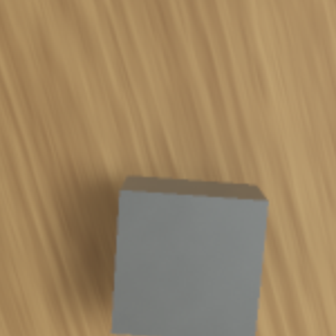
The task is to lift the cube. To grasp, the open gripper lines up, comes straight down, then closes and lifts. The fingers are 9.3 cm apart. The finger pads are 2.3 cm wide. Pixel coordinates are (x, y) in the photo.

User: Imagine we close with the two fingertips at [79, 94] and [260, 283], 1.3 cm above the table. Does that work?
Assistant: No.
